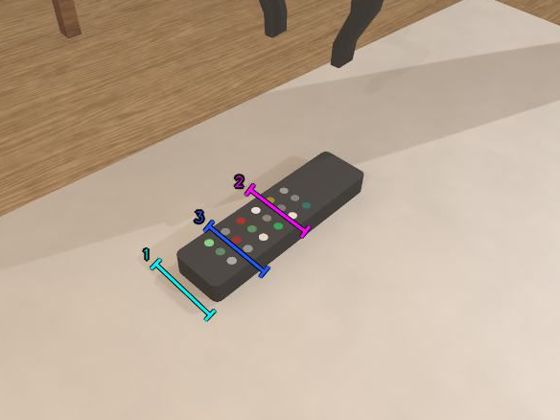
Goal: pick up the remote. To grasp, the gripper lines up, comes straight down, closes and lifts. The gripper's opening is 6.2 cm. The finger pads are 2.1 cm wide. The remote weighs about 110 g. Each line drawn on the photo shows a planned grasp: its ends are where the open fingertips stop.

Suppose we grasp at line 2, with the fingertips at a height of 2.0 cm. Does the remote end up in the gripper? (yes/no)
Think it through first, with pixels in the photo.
Open fingertips: (249, 189) and (305, 231)
Way in: clear.
Between the pads: nothing. They close 0.2 cm short of it.
Answer: no
